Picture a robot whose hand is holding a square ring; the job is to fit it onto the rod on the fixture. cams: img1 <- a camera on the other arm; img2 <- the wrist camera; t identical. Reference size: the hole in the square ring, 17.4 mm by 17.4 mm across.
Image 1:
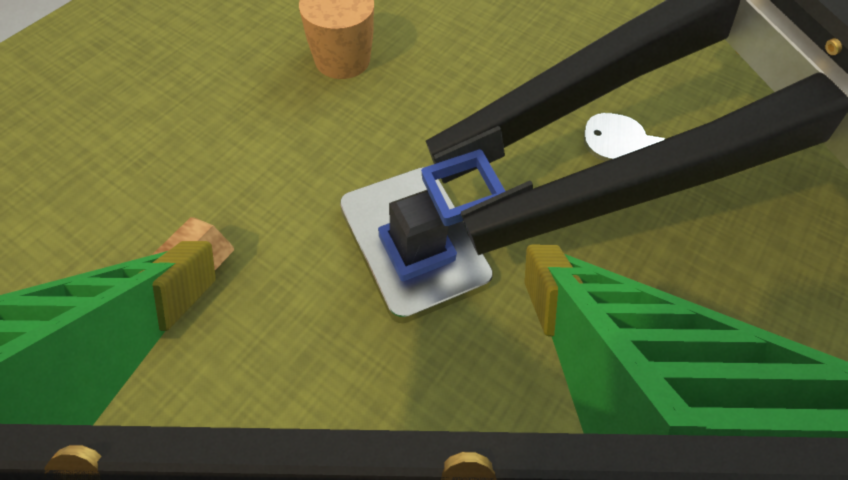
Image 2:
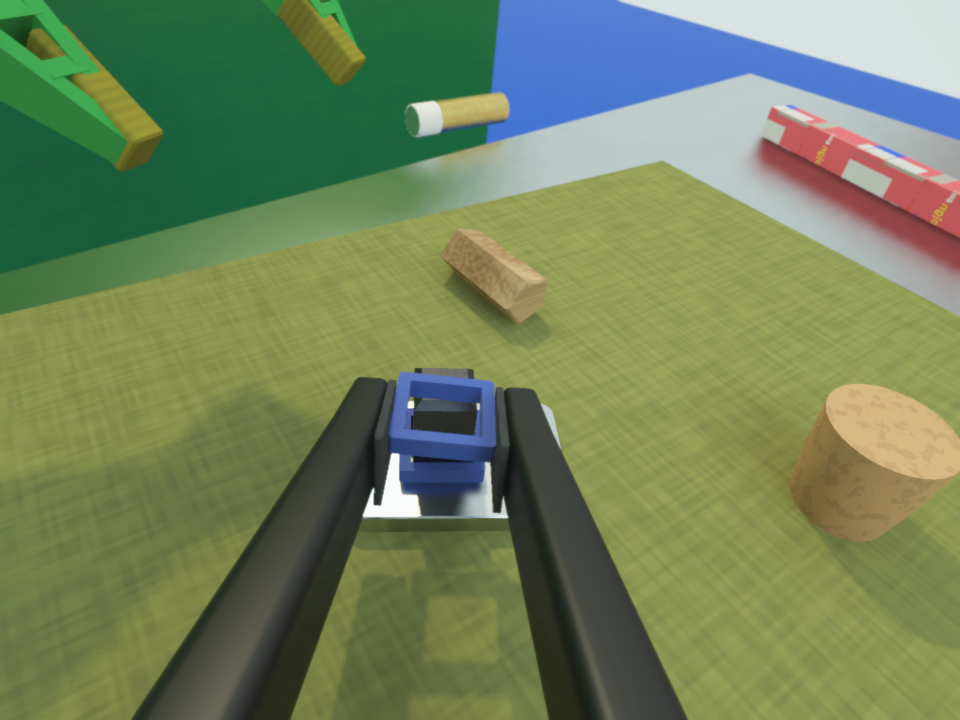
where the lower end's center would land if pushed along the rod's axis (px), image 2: (442, 431)
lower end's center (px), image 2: (443, 423)
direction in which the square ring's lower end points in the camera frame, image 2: [-0.13, 0.81, 0.58]
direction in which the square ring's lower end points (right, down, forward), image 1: [0.06, 0.53, 0.84]
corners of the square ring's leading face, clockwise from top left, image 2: (398, 387), (491, 397), (492, 464), (387, 454)
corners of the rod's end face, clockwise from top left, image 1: (396, 202), (427, 191), (441, 216), (410, 228)
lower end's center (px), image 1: (463, 191)
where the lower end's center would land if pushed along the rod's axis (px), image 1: (462, 196)
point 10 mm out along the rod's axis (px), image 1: (419, 192)
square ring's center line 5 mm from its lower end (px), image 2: (445, 407)
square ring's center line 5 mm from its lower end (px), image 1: (463, 182)
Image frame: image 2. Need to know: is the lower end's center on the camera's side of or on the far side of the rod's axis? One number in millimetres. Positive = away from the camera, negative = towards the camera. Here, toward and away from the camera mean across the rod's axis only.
-16.9
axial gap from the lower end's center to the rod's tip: 2.9 mm
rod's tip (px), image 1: (418, 209)
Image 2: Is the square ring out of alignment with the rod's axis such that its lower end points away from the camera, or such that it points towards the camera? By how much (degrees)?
towards, 4.9°
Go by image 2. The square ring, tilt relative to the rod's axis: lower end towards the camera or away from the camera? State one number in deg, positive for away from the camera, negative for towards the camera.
-4.9
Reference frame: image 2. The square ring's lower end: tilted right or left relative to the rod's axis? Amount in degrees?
left, 2.6°
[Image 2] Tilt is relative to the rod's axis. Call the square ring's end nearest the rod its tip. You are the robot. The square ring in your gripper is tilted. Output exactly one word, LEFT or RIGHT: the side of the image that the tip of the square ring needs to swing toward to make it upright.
RIGHT
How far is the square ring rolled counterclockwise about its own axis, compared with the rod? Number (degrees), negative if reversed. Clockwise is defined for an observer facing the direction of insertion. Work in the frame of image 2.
-4.5
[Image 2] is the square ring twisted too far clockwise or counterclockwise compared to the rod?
clockwise
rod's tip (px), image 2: (445, 383)
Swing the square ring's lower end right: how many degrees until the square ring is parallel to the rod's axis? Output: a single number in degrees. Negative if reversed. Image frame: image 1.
-5.6
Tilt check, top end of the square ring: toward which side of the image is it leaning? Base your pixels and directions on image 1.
Left
